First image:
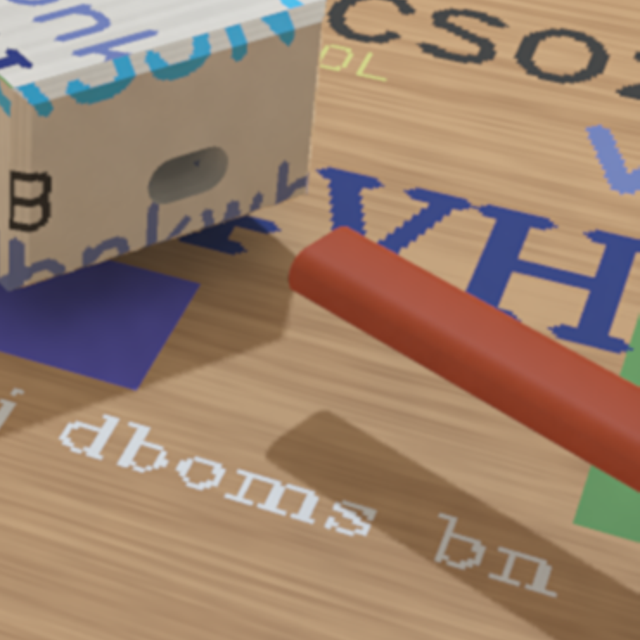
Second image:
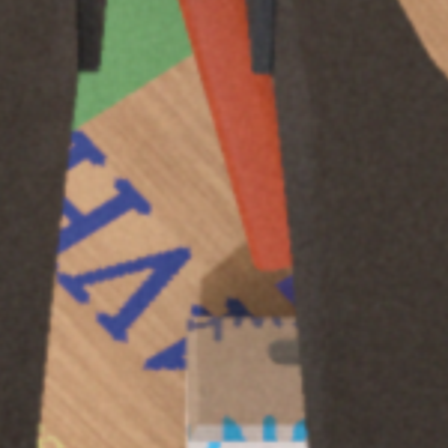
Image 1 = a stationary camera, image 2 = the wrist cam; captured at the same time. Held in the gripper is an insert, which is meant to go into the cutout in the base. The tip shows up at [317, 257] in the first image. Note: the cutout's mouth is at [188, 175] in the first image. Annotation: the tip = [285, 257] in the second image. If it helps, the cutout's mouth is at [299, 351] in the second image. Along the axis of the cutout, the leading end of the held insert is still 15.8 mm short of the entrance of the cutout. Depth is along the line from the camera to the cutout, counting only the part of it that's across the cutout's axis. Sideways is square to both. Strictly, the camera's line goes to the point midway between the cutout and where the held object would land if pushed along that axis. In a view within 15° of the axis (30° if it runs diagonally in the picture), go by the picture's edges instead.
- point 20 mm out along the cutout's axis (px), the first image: [322, 292]
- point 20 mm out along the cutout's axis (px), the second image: [305, 230]
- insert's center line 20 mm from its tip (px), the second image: [249, 128]
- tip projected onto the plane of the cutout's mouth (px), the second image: [280, 352]
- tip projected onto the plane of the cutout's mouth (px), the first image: [211, 166]
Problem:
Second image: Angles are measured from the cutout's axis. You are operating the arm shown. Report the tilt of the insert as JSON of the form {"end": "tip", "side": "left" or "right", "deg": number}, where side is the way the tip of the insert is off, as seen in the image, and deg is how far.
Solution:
{"end": "tip", "side": "right", "deg": 15}
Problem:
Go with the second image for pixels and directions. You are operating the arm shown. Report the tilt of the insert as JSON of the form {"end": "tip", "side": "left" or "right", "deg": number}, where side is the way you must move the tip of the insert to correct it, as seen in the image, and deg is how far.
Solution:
{"end": "tip", "side": "left", "deg": 15}
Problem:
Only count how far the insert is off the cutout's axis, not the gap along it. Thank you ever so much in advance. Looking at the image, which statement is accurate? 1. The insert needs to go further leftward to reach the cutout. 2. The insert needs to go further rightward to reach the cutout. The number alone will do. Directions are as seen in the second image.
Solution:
2
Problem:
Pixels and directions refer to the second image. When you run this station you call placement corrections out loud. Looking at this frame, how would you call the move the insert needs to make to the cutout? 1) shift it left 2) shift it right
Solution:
2
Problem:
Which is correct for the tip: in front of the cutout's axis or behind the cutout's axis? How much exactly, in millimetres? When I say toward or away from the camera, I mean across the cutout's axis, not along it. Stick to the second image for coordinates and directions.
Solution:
0.4 mm in front
